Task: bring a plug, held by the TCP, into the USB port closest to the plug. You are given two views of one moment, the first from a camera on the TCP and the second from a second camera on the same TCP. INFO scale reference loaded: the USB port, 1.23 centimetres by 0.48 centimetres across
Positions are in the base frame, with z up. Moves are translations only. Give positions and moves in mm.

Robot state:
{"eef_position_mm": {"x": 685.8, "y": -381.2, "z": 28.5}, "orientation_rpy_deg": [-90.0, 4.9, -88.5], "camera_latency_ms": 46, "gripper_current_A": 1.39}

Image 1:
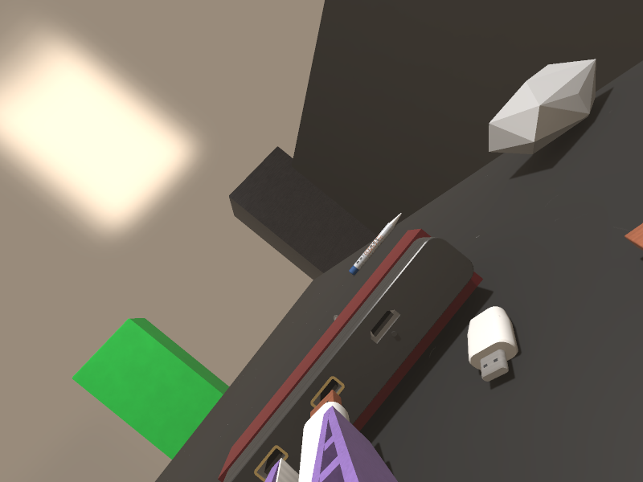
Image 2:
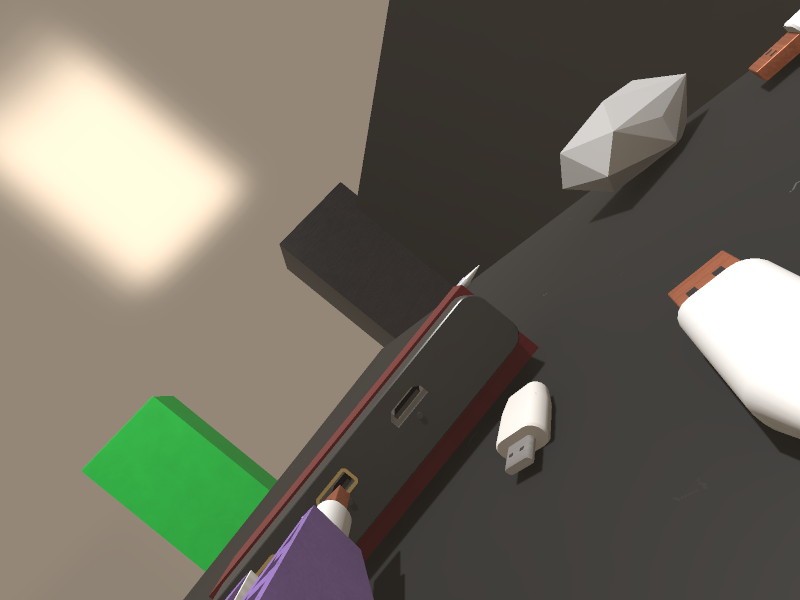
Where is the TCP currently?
{"x": 685.8, "y": -381.2, "z": 28.5}
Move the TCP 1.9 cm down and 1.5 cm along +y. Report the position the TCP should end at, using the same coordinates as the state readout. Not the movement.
{"x": 685.8, "y": -366.2, "z": 9.5}
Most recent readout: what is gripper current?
1.39 A
